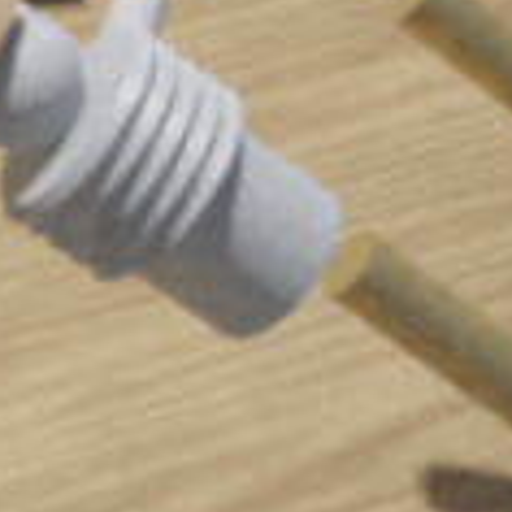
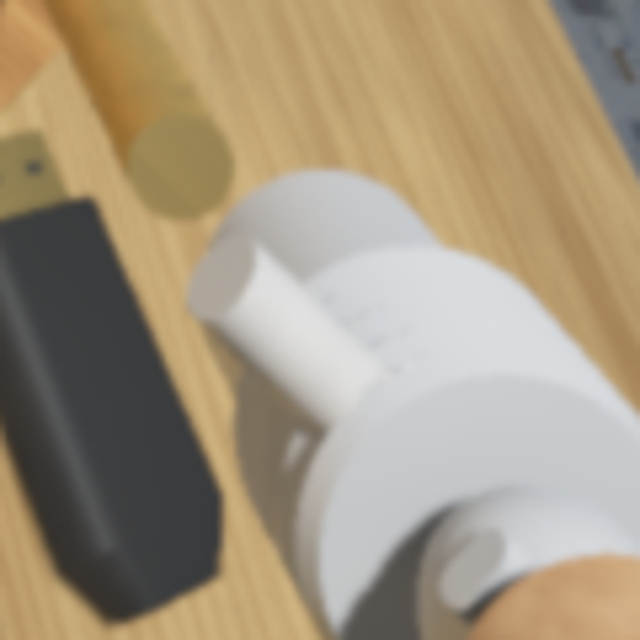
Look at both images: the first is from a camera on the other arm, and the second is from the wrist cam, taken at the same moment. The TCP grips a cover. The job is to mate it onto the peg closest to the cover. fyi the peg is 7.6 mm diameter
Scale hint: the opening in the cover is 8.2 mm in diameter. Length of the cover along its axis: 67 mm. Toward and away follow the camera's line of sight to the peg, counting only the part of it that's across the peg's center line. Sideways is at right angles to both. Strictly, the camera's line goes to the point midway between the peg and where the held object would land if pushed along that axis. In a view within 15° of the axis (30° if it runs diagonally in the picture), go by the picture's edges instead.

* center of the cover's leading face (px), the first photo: (278, 266)
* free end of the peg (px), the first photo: (347, 262)
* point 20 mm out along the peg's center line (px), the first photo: (188, 146)
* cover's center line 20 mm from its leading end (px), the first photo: (111, 149)
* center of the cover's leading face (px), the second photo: (317, 291)
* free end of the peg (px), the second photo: (181, 167)
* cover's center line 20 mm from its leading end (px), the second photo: (452, 487)
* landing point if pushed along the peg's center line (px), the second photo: (278, 226)
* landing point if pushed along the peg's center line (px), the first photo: (346, 315)

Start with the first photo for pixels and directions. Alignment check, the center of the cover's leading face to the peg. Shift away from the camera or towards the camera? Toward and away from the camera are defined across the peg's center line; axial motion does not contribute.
away

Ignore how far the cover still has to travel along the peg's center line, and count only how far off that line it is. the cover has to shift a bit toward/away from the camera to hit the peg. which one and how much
away, 6.8 mm

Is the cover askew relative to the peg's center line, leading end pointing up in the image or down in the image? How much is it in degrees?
0.5 degrees up

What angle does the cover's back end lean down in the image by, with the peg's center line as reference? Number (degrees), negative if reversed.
0.5

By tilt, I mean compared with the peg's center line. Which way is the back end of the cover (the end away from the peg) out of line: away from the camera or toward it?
Toward it

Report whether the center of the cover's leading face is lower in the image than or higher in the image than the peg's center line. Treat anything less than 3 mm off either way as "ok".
lower

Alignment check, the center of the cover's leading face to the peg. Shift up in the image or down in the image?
up
